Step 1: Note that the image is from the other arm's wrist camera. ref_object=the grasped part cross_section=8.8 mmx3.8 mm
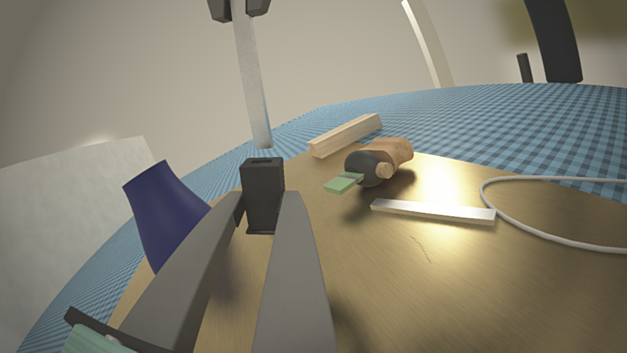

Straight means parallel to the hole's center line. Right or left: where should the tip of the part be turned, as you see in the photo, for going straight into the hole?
left
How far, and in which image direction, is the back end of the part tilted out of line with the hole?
7° to the left
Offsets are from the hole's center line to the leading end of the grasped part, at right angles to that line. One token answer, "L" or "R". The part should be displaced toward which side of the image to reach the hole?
L
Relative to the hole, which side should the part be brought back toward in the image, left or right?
Left
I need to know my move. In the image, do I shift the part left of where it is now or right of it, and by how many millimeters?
Left of it, 2.1 mm
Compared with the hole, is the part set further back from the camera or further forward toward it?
Further back
